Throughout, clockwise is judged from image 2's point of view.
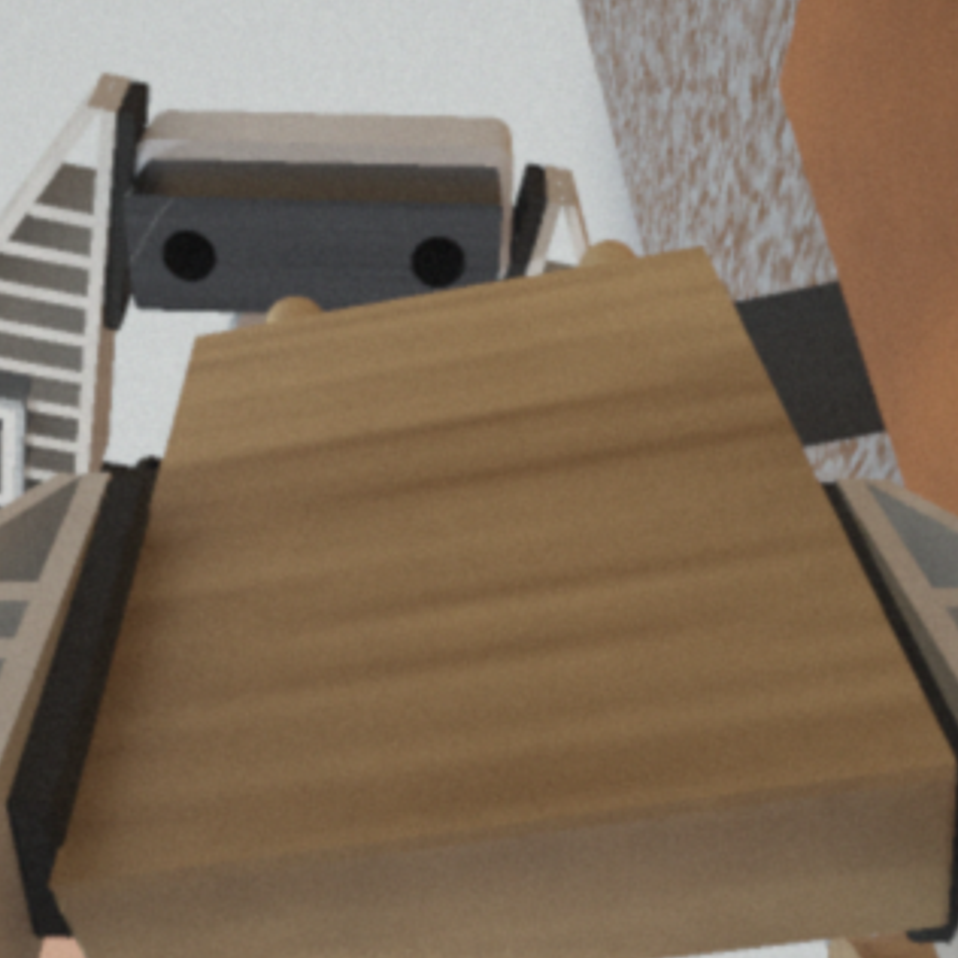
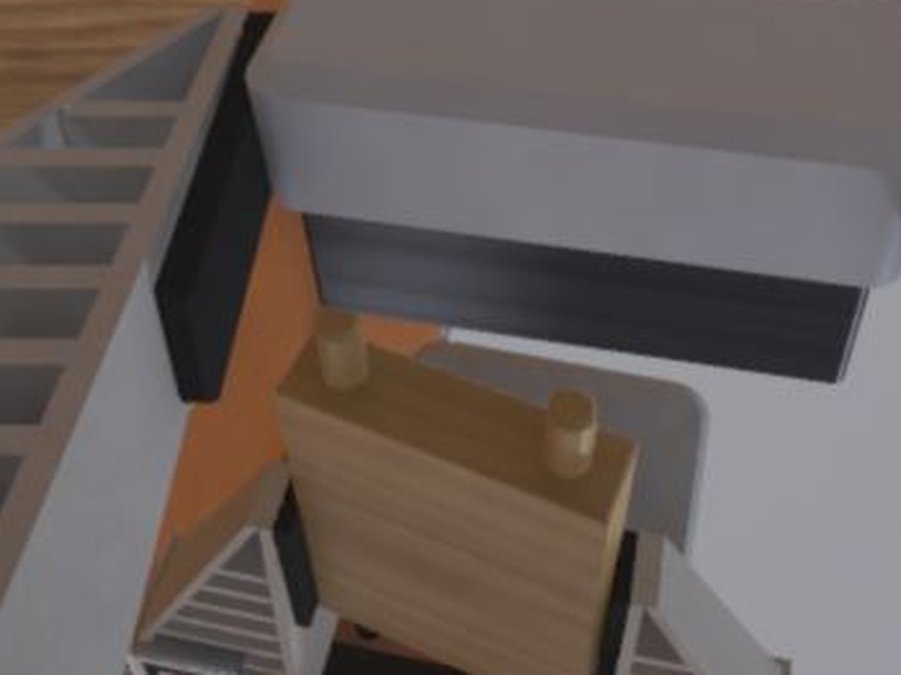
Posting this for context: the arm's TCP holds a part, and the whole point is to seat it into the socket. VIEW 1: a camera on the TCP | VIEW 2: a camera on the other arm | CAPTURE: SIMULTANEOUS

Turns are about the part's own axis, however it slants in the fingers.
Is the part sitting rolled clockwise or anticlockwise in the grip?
Clockwise
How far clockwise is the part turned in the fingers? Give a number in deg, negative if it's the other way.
+11.4
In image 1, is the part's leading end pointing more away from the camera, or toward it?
Away
